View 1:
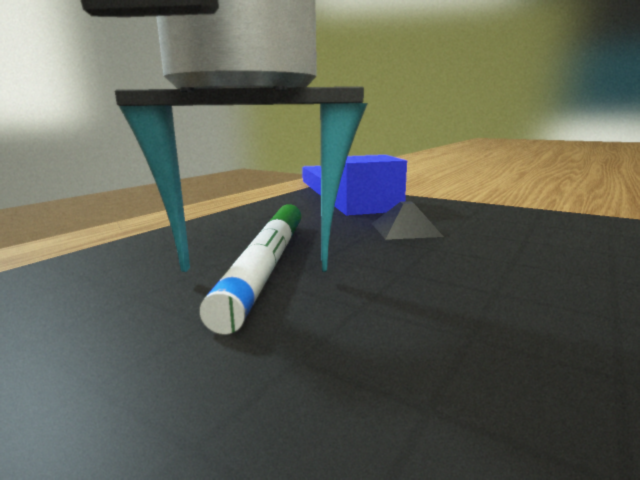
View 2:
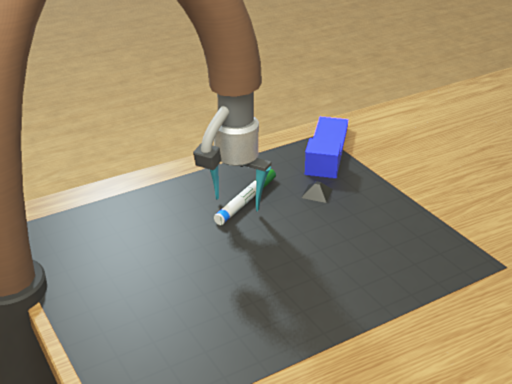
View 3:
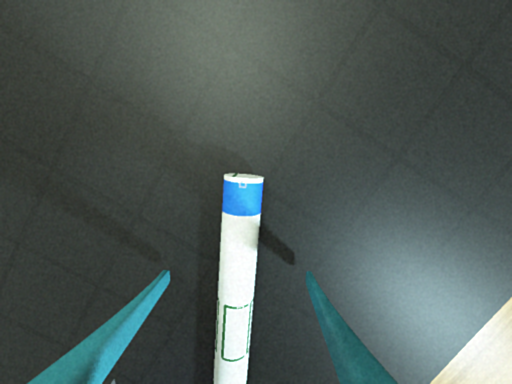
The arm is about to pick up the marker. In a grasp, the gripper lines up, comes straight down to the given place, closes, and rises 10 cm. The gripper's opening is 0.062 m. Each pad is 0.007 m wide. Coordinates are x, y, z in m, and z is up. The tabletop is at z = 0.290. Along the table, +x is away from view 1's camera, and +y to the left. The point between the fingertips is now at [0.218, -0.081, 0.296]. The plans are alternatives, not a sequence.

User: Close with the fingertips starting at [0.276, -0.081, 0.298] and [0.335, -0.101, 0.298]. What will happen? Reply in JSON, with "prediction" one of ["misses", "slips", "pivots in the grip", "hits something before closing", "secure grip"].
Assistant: {"prediction": "hits something before closing"}

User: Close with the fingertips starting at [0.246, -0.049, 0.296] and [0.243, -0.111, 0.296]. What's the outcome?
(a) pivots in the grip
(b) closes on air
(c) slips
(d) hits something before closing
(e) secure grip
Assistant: e

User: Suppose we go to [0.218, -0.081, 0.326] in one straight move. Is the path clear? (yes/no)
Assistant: yes
